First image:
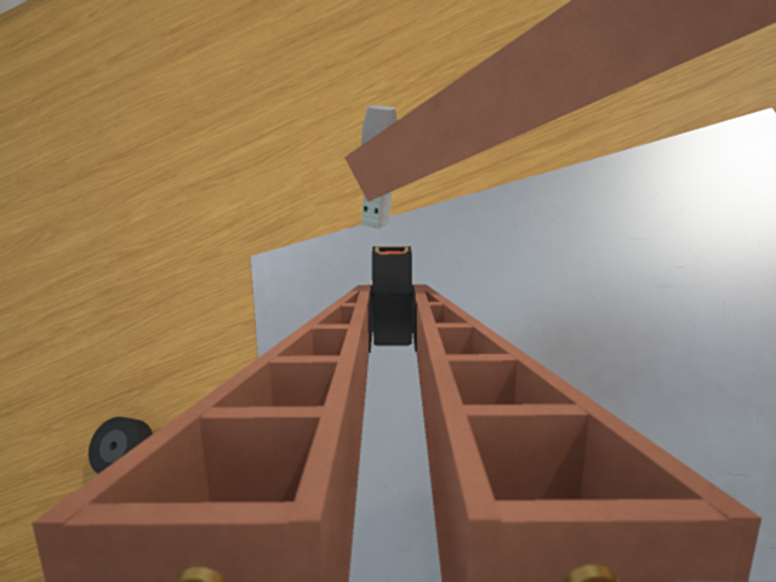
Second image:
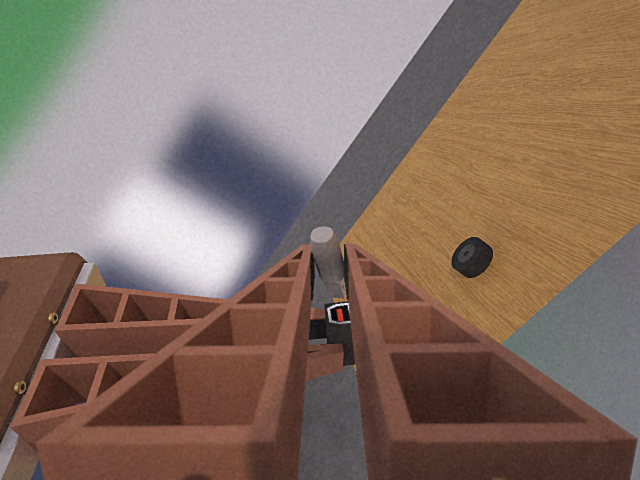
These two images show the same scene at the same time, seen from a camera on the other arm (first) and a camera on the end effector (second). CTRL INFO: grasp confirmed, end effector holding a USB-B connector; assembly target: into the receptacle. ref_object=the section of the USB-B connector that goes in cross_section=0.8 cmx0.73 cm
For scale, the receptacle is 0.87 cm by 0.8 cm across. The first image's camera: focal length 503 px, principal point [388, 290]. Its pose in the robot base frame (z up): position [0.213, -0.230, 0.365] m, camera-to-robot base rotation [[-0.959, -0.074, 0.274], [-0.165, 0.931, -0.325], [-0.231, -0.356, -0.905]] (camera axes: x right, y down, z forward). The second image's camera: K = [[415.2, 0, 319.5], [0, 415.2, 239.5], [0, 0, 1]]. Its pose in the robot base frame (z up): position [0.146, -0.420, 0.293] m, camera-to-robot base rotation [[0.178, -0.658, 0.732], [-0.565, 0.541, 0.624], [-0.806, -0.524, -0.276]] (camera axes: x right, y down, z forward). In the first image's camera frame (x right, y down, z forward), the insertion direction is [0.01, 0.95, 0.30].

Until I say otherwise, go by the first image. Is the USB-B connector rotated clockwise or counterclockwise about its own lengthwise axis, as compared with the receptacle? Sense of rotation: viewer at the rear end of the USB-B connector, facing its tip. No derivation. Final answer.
clockwise
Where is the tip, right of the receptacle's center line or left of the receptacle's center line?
left
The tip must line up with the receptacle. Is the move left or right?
right
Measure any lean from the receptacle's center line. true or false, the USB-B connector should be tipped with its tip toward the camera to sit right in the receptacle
true
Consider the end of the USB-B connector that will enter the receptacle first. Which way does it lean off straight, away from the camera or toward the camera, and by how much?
Away from the camera, 9°
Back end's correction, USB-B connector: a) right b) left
b
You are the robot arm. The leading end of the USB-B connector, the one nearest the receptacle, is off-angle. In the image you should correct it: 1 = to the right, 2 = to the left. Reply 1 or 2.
1
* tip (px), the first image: [374, 224]
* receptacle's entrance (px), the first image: [391, 250]
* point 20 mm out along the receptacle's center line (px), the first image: [391, 188]
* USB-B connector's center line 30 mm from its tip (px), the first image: [380, 127]
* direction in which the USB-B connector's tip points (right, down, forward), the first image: [-0.07, 0.89, 0.44]
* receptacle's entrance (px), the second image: [340, 313]
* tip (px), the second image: [337, 290]
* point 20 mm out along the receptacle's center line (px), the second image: [338, 282]
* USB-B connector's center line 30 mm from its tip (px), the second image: [324, 244]
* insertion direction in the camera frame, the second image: [0.05, 0.75, 0.66]
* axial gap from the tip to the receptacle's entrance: 8.7 mm
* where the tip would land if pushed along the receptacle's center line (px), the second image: [338, 303]
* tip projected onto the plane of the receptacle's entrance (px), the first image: [374, 250]
